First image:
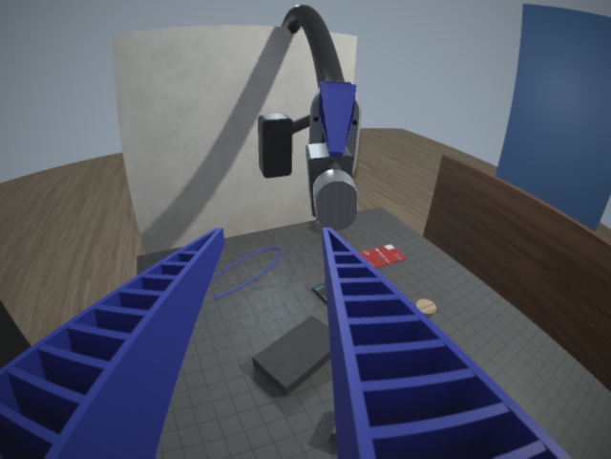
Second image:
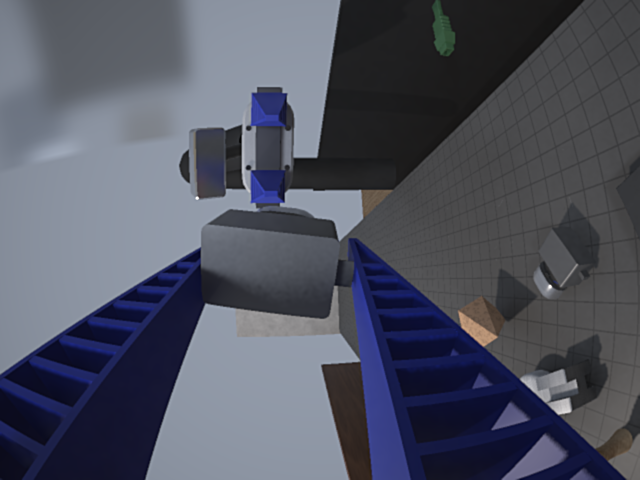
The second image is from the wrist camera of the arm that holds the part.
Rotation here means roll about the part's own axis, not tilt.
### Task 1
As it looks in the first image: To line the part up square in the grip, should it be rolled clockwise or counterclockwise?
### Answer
Clockwise
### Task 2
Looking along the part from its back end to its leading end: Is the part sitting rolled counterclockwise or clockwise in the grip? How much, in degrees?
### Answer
Clockwise, 7°
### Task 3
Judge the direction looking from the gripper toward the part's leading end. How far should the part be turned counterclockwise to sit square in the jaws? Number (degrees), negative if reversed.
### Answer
+7
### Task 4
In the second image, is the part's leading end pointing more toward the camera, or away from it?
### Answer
Away
